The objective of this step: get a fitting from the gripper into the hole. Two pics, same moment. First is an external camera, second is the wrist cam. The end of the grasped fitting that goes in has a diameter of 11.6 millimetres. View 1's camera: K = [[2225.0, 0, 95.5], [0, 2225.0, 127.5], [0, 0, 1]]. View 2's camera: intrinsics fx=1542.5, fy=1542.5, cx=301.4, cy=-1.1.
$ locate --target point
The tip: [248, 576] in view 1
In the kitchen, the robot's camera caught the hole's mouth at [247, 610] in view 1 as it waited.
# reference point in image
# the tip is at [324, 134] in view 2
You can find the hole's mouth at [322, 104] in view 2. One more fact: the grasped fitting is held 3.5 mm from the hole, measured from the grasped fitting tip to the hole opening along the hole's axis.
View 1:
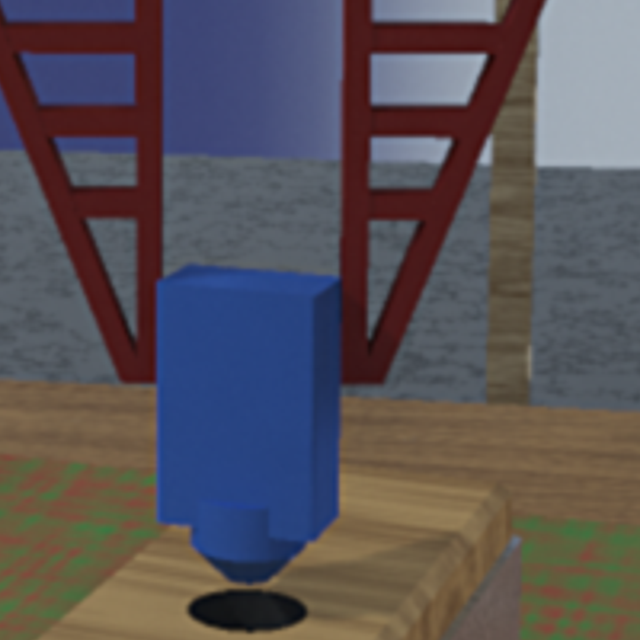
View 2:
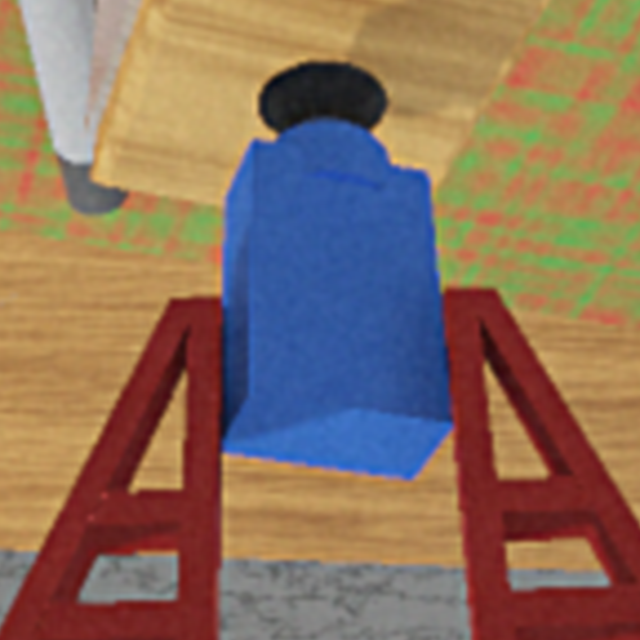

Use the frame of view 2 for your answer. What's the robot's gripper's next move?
It's lined up and straight, so slide it straight in.
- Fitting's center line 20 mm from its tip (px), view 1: [249, 382]
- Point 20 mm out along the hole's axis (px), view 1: [248, 416]
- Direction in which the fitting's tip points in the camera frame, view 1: [0.01, 0.99, 0.15]
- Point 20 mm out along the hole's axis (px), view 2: [328, 286]
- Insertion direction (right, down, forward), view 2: [-0.02, -0.71, 0.71]
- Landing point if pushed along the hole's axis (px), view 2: [323, 104]
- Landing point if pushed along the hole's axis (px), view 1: [248, 610]
